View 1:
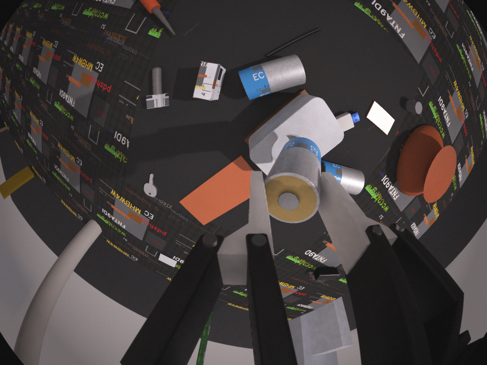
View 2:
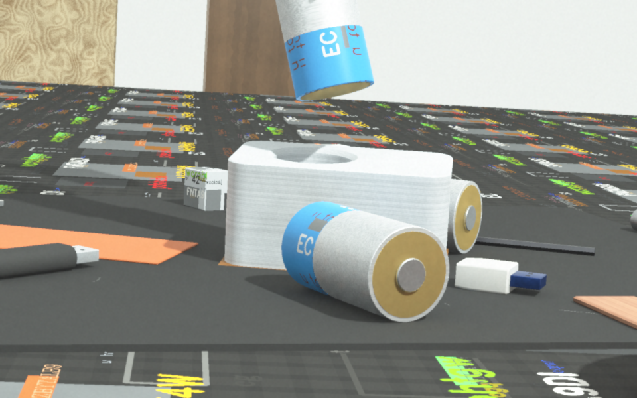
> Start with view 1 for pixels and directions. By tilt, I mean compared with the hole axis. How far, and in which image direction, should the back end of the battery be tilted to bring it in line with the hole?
22° to the right
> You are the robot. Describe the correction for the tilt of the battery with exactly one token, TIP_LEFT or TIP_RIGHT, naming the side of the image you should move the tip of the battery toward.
TIP_LEFT
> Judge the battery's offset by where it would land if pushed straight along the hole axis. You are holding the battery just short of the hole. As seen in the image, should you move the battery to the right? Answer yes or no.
No
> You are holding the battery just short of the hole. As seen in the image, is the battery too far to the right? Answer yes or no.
Yes
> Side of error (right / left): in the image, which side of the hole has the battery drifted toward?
Right
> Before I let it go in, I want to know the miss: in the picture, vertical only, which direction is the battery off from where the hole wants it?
Up
